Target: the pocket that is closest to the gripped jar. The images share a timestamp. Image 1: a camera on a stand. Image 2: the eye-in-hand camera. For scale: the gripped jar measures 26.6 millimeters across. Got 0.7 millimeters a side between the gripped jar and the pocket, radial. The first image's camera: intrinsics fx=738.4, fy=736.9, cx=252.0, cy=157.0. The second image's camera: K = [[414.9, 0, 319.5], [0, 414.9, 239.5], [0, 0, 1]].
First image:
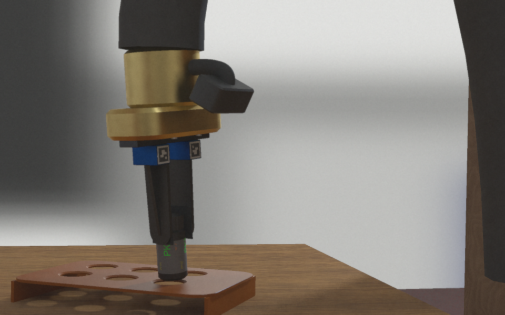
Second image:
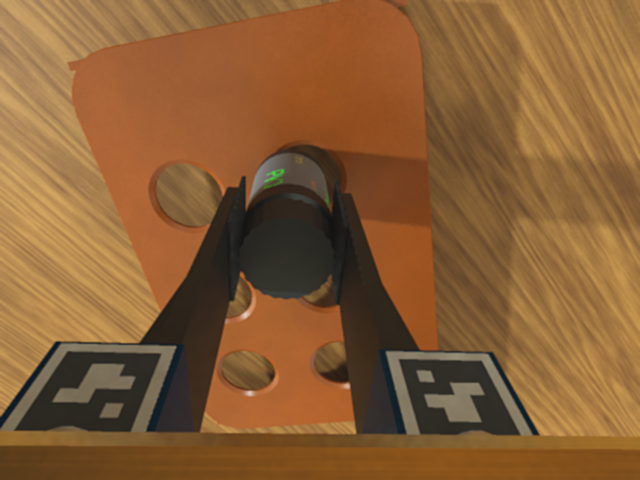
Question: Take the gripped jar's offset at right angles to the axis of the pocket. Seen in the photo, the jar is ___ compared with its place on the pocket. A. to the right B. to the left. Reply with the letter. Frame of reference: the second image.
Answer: B
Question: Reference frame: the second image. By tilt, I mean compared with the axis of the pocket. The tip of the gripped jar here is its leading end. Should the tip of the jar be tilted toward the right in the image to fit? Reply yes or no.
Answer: yes
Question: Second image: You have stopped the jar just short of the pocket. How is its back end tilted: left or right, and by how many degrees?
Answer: Right, 6°
